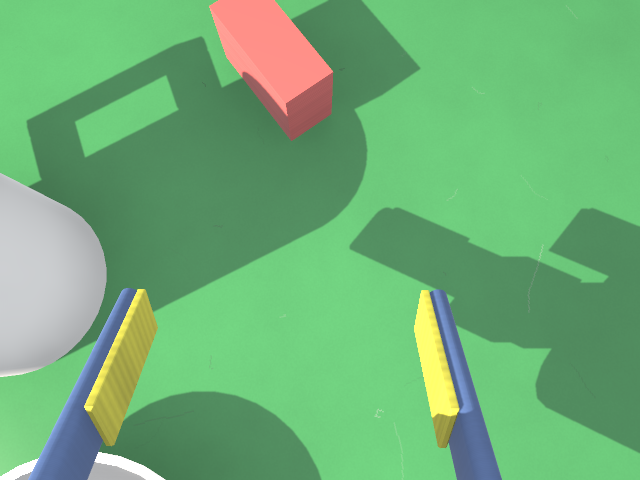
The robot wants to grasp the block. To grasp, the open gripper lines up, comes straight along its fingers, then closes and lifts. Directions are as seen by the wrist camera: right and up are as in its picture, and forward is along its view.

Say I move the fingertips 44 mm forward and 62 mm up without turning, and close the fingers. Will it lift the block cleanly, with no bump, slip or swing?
No

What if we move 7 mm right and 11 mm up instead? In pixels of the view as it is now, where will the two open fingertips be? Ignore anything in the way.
(178, 266) and (443, 267)

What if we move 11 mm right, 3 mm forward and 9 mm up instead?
(196, 273) and (454, 274)
